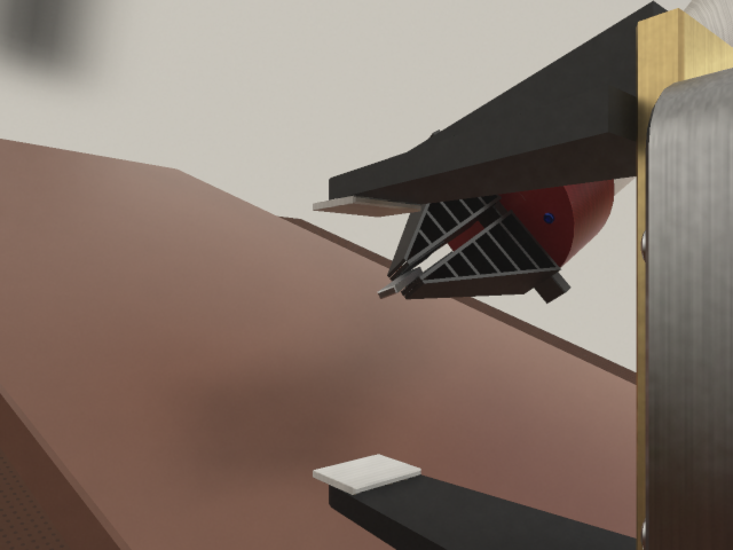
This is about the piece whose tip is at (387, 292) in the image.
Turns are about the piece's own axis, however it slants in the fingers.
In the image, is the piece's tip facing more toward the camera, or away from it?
Toward
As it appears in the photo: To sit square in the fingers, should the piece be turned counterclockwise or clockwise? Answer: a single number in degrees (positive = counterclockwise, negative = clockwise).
18
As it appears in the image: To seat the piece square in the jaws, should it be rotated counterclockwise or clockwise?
Counterclockwise
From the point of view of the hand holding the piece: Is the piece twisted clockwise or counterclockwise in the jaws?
Counterclockwise
